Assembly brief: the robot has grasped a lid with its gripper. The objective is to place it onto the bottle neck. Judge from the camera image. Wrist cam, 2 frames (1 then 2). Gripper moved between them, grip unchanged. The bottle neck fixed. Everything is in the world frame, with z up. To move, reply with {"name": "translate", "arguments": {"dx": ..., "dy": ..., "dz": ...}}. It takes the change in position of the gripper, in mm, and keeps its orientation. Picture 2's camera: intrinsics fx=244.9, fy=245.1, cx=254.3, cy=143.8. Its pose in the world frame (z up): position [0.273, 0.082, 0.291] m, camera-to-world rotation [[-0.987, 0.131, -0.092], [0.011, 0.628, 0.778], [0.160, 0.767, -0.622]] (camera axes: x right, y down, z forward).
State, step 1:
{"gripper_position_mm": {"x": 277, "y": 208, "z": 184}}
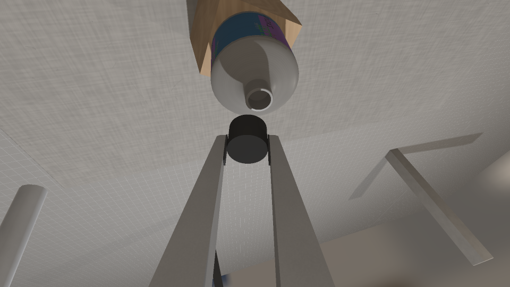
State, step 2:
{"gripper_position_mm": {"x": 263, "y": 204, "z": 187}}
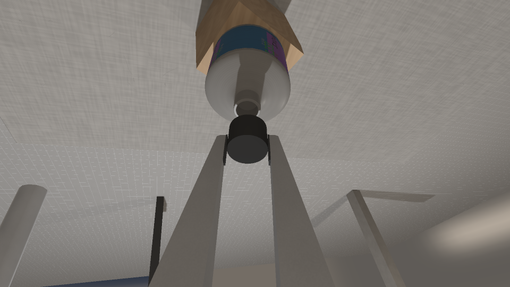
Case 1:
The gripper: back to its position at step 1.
{"name": "translate", "arguments": {"dx": 14, "dy": 4, "dz": -3}}

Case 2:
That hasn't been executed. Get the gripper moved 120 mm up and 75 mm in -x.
{"name": "translate", "arguments": {"dx": -75, "dy": 0, "dz": 120}}
